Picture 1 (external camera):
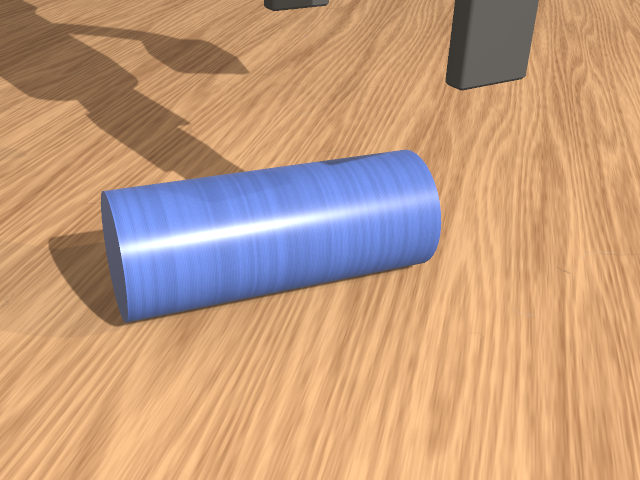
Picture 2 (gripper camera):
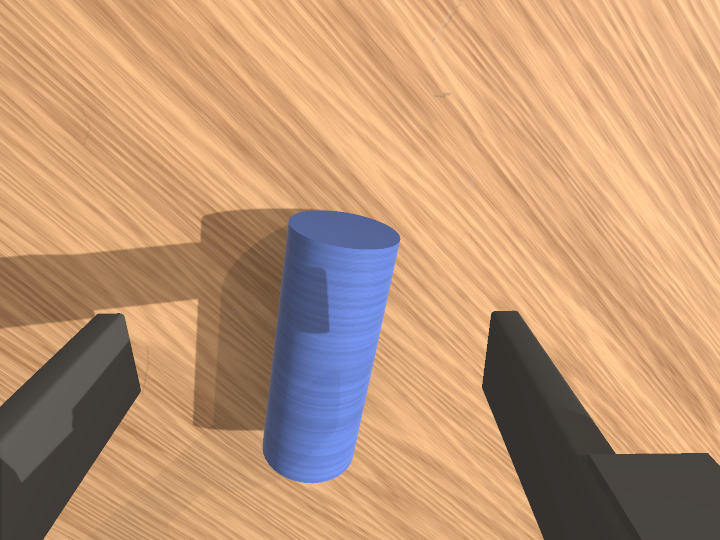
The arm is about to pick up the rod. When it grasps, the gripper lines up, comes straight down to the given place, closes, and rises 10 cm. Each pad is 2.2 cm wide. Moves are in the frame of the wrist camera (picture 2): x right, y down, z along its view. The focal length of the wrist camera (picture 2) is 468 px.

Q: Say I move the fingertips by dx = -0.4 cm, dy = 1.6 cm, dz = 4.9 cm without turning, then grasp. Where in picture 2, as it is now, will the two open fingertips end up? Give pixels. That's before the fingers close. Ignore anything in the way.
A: (193, 375) and (435, 373)

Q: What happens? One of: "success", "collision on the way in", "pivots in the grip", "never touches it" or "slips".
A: slips

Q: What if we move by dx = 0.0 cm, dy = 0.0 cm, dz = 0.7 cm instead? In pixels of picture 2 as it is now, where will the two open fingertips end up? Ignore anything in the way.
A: (150, 347) and (478, 345)

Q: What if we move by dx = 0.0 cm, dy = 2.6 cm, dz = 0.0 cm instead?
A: (134, 464) and (485, 460)

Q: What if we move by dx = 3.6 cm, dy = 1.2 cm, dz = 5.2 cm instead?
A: (312, 359) and (548, 357)

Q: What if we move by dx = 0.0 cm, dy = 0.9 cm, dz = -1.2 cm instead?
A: (107, 407) and (500, 403)

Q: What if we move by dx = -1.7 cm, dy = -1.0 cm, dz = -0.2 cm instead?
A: (56, 308) and (414, 306)

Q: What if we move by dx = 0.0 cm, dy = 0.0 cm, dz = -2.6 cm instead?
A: (65, 378) and (523, 374)

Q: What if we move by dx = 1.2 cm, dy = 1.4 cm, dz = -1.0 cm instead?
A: (168, 428) and (552, 424)
